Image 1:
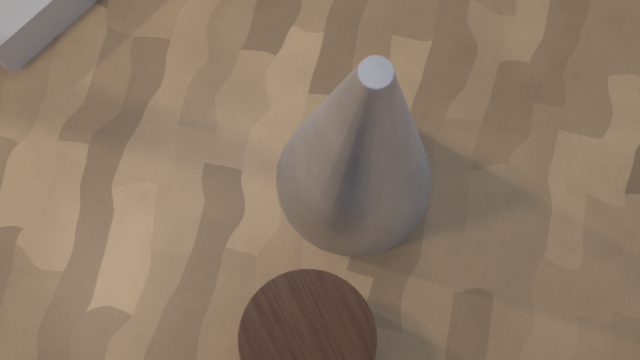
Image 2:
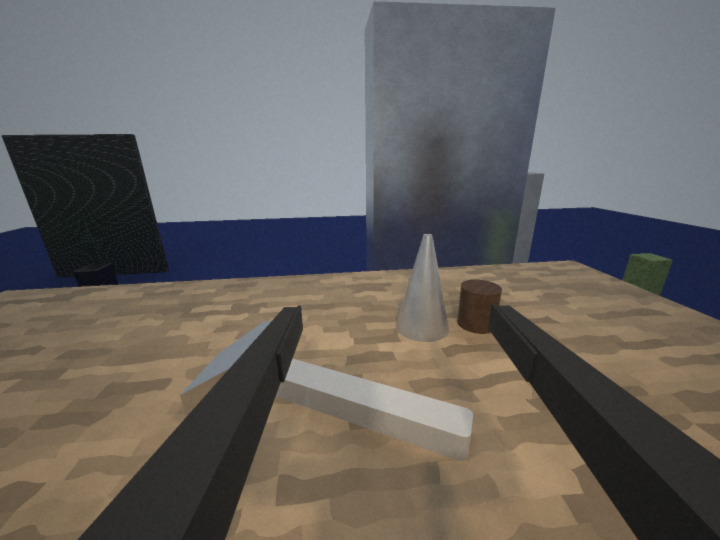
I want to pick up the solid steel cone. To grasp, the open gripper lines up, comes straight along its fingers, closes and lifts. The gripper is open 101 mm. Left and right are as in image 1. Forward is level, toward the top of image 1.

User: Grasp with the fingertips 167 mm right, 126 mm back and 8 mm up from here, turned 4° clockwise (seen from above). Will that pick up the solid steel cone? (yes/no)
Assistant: no
